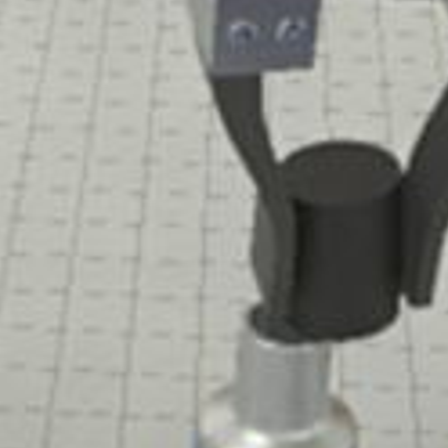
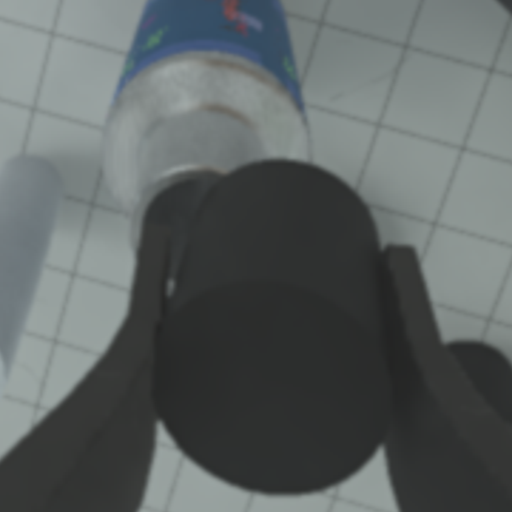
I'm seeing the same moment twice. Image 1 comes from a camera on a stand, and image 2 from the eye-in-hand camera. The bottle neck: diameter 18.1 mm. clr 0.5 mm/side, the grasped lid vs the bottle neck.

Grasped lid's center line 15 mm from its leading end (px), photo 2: [277, 309]
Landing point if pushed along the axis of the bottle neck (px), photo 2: [283, 238]

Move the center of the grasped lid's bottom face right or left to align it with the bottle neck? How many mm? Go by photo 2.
10 mm left
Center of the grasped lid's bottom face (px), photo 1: [340, 308]

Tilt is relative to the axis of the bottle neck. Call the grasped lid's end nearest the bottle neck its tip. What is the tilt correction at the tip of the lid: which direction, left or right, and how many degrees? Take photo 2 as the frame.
Left, 6°

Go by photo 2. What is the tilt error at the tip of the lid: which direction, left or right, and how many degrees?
Right, 6°
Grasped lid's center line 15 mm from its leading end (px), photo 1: [339, 240]
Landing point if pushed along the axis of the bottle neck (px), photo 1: [339, 315]
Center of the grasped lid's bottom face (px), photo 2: [284, 244]
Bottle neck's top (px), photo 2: [200, 234]
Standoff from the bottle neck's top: 2 mm
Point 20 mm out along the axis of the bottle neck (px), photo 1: [294, 228]
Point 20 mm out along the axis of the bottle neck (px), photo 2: [194, 321]
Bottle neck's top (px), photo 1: [286, 320]

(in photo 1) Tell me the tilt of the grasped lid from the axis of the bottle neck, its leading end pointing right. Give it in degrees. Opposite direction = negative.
6
